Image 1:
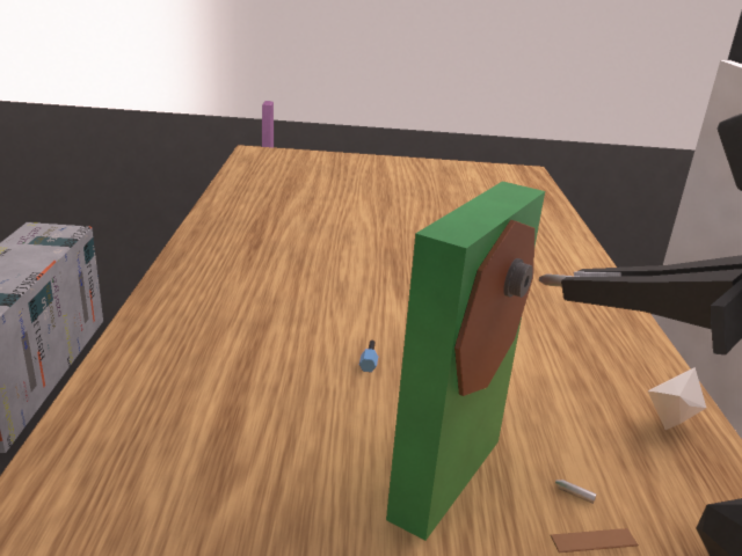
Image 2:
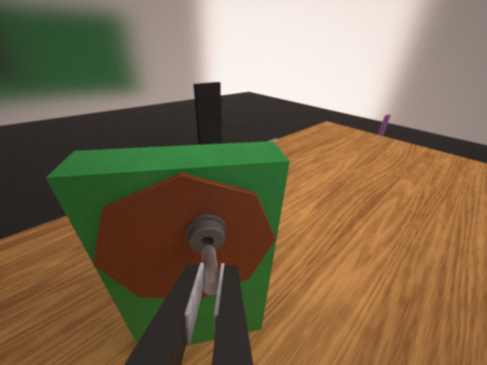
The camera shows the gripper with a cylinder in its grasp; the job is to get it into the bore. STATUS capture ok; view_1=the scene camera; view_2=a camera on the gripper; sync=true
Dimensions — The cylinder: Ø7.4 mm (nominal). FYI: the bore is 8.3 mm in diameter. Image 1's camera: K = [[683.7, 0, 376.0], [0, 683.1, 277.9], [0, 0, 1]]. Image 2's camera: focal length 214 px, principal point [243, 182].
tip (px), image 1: [539, 279]
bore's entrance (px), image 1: [526, 281]
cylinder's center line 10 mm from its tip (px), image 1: [555, 280]
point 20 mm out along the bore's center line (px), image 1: [557, 290]
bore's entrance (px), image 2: [207, 241]
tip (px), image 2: [207, 246]
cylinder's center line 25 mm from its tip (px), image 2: [211, 280]
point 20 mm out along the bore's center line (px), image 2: [209, 270]
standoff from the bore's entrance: 7.7 mm
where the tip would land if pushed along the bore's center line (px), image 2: [207, 236]
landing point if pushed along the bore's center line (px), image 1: [527, 275]

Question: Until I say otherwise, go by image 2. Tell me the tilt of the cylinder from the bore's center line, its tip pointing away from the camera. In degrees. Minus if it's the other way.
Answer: 12

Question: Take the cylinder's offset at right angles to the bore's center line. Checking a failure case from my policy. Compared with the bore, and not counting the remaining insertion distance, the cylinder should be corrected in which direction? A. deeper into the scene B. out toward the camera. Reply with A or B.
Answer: A

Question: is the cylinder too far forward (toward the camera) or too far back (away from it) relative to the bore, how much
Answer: too far forward, 4.3 mm

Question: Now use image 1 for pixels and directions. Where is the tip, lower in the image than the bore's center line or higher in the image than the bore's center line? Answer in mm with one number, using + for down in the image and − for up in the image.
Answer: -3.9
